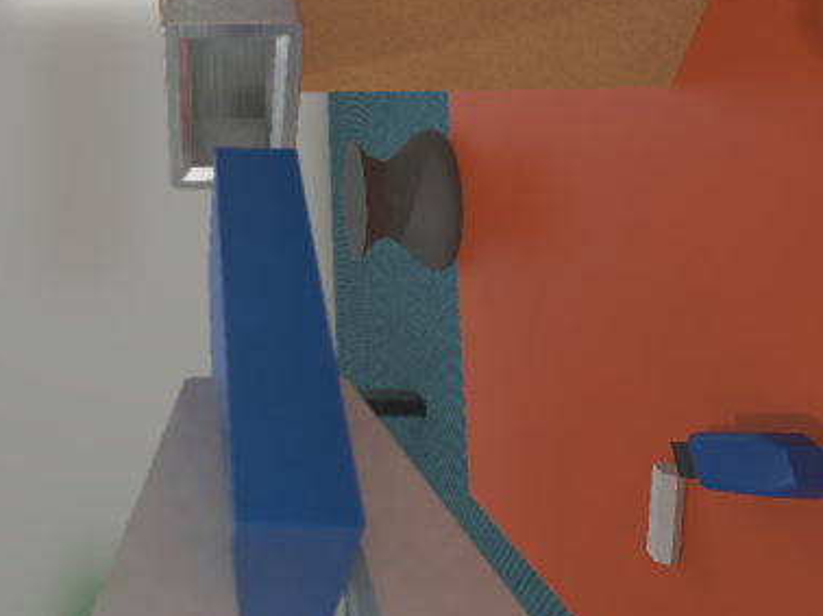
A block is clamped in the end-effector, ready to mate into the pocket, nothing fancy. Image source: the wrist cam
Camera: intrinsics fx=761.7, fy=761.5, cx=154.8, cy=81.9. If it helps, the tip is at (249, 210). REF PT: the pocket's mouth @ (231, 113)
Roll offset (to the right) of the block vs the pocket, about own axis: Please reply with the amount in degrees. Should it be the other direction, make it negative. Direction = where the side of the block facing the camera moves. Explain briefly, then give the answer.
Across its tip, its midline runs from (210, 209) to (287, 211)
Matched to the pocket, that would run from (210, 211) to (287, 210)
So it's rolled about 3° to the right
Final answer: 3

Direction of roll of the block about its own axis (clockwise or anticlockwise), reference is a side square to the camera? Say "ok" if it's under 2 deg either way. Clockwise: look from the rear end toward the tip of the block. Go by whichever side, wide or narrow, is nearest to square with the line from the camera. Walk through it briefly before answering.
Across its tip, its midline runs from (210, 209) to (287, 211)
Square to the camera, that would run from (211, 213) to (287, 207)
So it's rolled about 8° clockwise
Final answer: Clockwise

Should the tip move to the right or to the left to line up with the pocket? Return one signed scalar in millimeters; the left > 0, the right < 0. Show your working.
Tip at (249, 210), pocket at (231, 113)
Gap along the axis ≈ 24.2 mm
Pushed straight in, it lands at (243, 129)
Its miss has a component of 10.1 px to the right
Scale that way ≈ 4.61 px/mm
Offset = 10.1 / 4.61 = 2.2 mm
Final answer: 2.2

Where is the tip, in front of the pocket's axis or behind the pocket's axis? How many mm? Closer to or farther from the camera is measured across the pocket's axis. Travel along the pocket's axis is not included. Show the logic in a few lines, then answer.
Tip at (249, 210), pocket at (231, 113)
Gap along the axis ≈ 24.2 mm
Pushed straight in, it lands at (243, 129)
Its miss has a component of 17.1 px away from the viewer
Scale that way ≈ 3.53 px/mm
Offset = 17.1 / 3.53 = 4.8 mm
Final answer: Behind, 4.8 mm
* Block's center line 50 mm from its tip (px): (274, 467)
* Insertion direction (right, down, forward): [0.04, -0.60, 0.80]
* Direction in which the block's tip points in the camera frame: [0.03, -0.59, 0.81]
